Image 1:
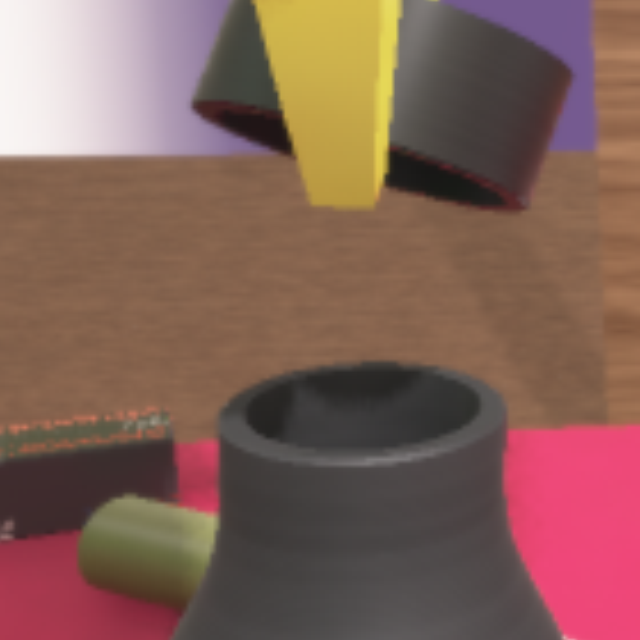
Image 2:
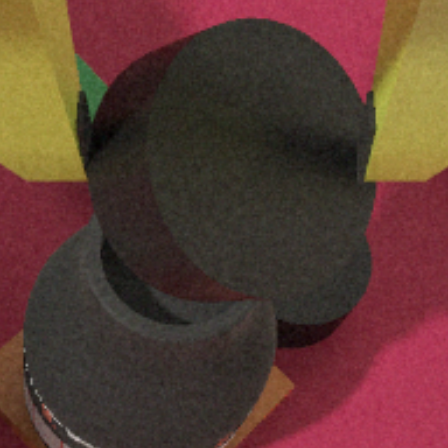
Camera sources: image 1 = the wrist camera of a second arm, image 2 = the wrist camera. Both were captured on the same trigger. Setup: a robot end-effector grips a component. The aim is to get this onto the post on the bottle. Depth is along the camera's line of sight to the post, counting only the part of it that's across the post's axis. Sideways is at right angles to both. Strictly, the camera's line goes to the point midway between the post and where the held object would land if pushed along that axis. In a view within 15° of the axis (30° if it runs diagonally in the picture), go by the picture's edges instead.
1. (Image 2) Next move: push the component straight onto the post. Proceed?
Not yet. Tilt the component's tail end 28 degrees left and 9 degrees away from the camera, pivoting on its leading end. Then push it straight on.
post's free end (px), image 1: (365, 407)
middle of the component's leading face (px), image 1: (363, 160)
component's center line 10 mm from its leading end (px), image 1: (394, 74)
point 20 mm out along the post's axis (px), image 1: (364, 236)
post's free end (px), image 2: (177, 252)
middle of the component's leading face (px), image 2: (201, 171)
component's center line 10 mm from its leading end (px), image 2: (244, 162)
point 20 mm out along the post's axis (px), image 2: (195, 198)
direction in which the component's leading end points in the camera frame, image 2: [-0.55, 0.13, 0.82]
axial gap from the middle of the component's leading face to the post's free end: 29 mm
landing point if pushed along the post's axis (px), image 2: (175, 251)
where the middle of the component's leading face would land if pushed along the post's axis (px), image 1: (364, 408)

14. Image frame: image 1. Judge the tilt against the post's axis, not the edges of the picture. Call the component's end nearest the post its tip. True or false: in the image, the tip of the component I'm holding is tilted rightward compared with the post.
False
